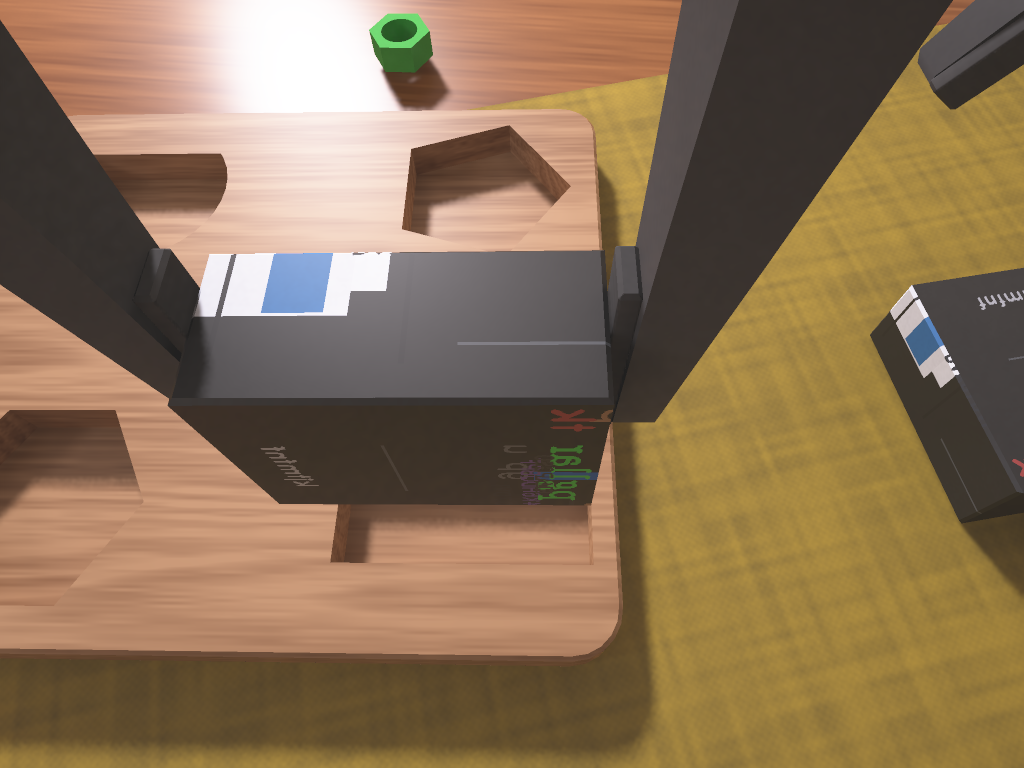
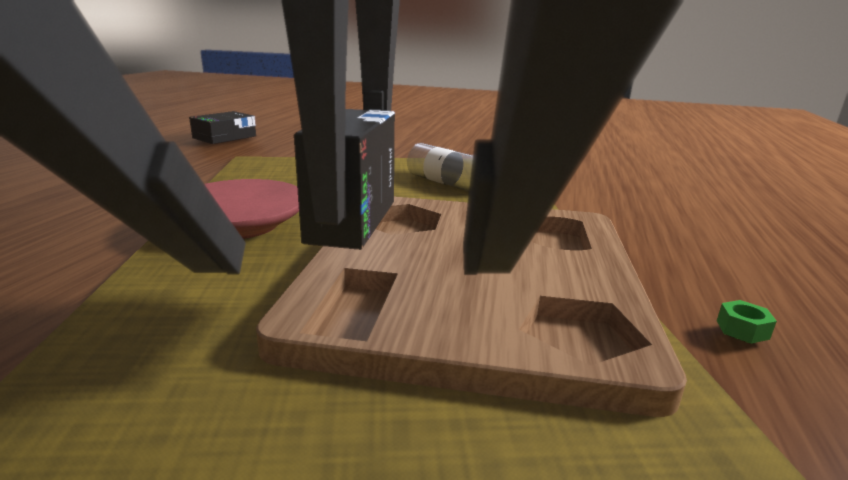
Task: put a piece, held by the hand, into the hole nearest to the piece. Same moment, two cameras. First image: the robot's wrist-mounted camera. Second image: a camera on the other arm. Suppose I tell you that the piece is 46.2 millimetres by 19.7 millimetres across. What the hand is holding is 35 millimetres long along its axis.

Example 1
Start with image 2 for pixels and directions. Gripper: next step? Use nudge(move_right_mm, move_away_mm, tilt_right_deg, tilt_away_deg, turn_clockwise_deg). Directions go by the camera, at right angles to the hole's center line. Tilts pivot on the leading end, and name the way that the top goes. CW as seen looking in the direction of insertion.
nudge(-0.2, -1.0, 0, 0, 0)
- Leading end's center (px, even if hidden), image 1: [438, 444]
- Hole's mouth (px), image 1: [464, 503]
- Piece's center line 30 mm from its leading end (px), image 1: [404, 345]
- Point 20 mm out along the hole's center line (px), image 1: [453, 468]
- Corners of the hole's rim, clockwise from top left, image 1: [346, 448], [589, 449], [593, 565], [330, 562]
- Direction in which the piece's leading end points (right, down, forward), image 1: [0.04, 0.46, 0.89]
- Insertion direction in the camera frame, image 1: [0.03, 0.46, 0.89]
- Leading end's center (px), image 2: [352, 221]
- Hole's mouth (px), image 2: [354, 300]
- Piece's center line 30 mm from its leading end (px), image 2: [350, 136]
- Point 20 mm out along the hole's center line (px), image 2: [352, 251]
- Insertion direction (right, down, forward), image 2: [-0.02, 0.91, 0.41]
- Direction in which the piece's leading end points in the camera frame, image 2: [-0.03, 0.92, 0.40]
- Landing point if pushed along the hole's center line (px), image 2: [354, 298]
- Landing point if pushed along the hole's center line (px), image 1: [458, 504]

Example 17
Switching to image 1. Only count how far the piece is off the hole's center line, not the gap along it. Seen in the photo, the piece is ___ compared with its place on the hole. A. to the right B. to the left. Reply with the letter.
B

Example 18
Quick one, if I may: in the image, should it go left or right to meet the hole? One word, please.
right
